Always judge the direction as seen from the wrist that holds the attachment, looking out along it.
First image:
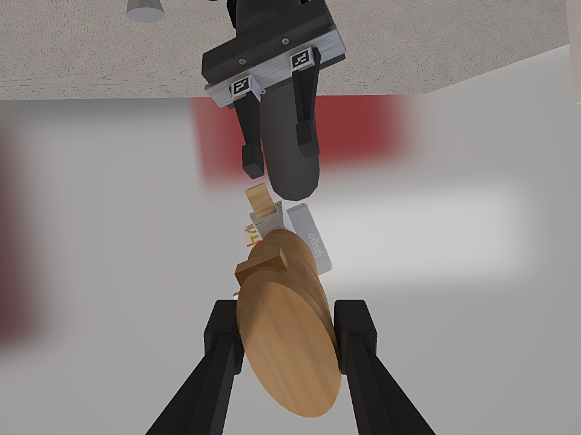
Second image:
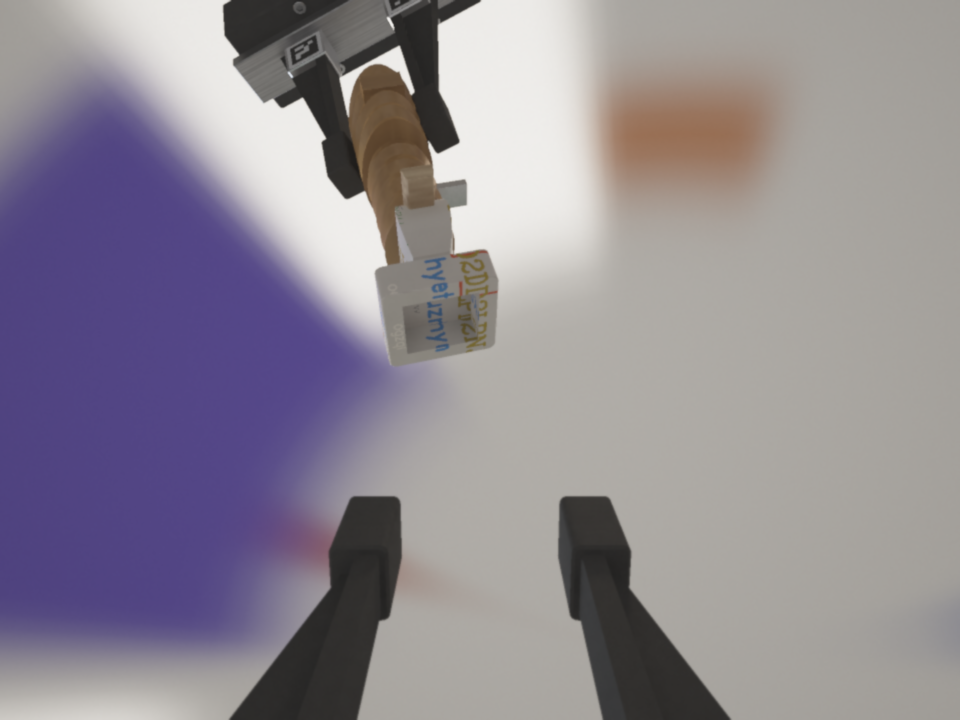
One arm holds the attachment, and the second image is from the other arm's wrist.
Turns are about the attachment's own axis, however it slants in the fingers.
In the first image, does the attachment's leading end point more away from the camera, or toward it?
away
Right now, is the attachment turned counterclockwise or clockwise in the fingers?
counterclockwise
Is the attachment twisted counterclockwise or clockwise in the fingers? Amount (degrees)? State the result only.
23° counterclockwise
